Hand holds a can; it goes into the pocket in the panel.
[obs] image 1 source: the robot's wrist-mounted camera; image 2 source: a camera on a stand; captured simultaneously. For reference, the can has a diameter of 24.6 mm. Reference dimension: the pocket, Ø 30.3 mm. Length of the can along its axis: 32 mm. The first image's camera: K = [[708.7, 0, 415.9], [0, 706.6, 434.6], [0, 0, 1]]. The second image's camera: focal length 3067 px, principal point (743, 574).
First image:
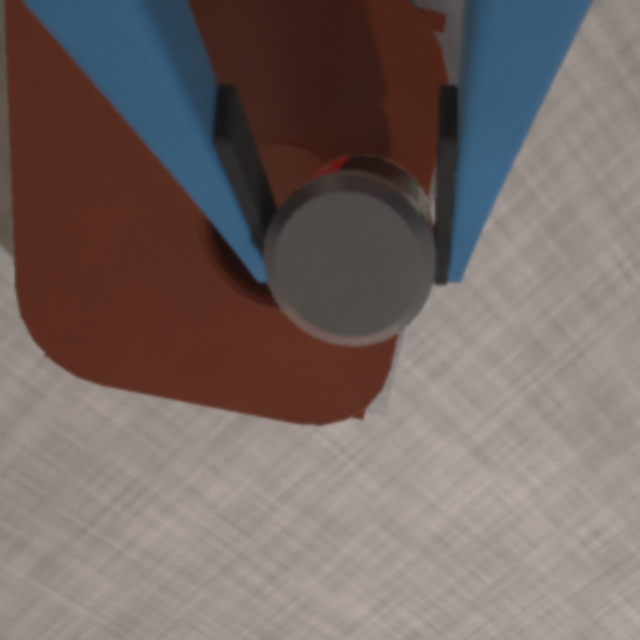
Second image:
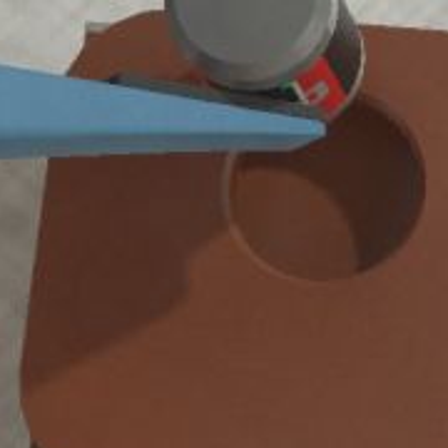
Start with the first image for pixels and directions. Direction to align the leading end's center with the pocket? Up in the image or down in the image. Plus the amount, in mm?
Down, 2.3 mm
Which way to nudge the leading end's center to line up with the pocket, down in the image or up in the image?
Down
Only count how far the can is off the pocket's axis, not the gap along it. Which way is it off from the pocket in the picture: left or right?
Right
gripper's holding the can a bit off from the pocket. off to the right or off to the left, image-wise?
to the right
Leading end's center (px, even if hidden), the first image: (364, 225)
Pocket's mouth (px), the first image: (280, 228)
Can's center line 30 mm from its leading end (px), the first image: (349, 264)
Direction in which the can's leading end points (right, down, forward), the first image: [0.01, -0.45, 0.89]
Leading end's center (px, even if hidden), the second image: (287, 64)
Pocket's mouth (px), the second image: (323, 185)
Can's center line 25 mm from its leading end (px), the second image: (255, 11)
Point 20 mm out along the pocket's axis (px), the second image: (300, 149)
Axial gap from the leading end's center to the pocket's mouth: 9.5 mm
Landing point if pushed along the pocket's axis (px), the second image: (298, 82)
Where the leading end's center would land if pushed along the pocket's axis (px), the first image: (368, 216)
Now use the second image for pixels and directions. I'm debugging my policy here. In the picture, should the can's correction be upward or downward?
Downward
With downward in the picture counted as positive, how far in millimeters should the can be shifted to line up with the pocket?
+16.8 mm
